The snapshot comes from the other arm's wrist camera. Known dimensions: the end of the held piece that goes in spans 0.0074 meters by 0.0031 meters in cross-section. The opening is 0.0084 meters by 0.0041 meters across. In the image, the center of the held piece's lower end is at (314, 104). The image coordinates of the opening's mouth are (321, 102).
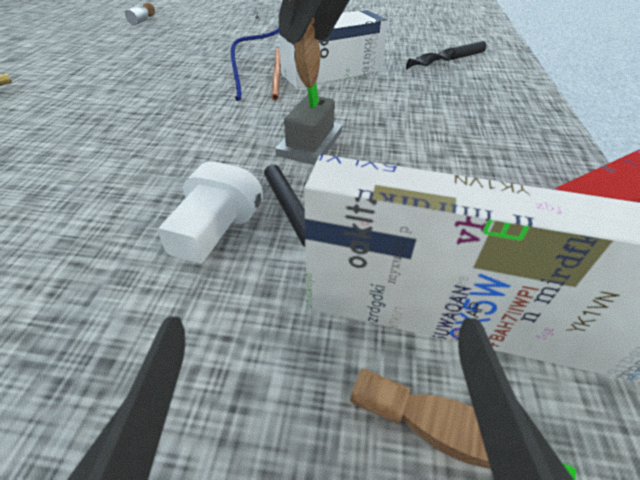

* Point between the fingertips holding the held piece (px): (299, 36)
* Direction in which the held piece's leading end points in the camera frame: [0.09, 0.46, 0.88]
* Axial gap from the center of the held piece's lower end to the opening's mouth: 1.5 mm
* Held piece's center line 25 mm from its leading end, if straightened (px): (314, 66)
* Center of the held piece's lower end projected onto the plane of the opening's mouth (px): (314, 106)
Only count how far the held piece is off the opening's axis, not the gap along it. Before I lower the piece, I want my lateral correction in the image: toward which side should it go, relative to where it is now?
The right.
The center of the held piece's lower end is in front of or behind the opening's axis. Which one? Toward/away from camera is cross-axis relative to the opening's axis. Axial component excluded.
In front
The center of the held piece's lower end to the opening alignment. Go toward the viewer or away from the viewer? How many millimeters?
Away, 7.2 mm
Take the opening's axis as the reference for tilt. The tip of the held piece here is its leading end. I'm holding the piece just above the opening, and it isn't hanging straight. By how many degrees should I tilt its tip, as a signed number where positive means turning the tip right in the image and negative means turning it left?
-6°
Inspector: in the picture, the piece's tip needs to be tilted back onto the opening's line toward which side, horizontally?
Left
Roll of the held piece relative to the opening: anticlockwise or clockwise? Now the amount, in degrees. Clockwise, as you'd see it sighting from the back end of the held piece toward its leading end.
Unclear from this view: probably between 36 degrees clockwise and 7 degrees anticlockwise. A closer look or another angle would help.
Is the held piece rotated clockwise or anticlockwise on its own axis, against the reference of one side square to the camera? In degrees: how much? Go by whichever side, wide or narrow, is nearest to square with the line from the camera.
Hard to tell from this view: somewhere between 38 degrees clockwise and 5 degrees anticlockwise. I'd look again from closer, or from another side.
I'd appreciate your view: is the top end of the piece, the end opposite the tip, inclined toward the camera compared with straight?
Yes
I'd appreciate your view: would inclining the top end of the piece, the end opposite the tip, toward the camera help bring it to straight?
No
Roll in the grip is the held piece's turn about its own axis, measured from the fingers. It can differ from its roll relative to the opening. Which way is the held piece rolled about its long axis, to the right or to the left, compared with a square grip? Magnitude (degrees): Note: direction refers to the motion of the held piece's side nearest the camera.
Can't tell exactly from this view: somewhere between 2 degrees left and 41 degrees right. A closer look or another angle would help.
